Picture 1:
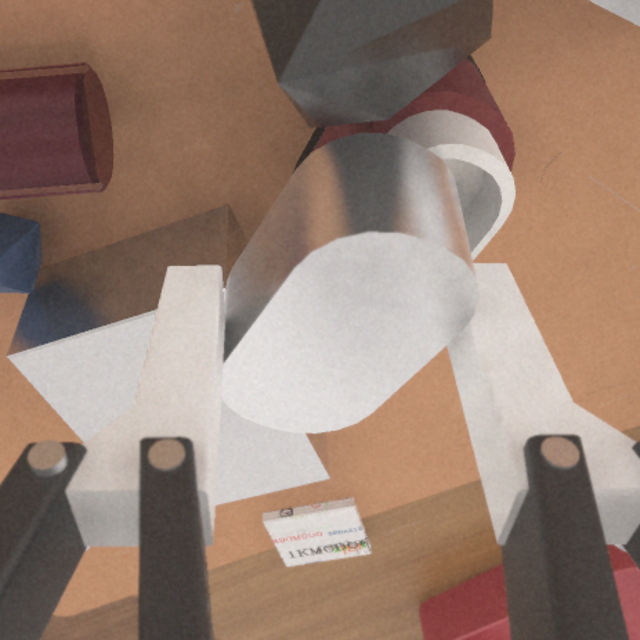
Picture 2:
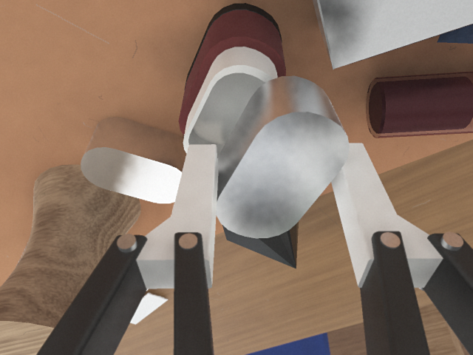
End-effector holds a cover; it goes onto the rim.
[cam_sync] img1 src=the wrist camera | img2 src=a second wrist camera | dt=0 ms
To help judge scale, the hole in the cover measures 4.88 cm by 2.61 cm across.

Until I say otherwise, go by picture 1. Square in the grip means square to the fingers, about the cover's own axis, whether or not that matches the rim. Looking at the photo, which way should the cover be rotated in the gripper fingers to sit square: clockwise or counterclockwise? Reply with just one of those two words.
counterclockwise
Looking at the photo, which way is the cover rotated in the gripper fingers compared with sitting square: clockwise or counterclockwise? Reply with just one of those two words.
clockwise
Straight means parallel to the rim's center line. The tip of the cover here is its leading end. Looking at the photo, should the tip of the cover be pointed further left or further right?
It should be pointed further left.
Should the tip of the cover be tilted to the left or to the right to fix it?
The tip should be tilted to the left.
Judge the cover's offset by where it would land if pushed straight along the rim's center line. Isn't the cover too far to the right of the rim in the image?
No
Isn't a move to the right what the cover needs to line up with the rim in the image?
Yes
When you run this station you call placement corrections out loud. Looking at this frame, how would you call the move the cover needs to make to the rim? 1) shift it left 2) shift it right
2
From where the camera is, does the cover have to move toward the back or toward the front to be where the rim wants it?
back
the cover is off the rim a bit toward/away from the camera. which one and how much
toward, 8 mm
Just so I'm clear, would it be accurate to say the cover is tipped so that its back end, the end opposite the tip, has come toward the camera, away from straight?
No
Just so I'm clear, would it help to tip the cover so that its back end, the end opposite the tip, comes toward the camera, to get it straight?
Yes
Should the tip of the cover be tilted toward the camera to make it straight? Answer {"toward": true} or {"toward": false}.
{"toward": false}
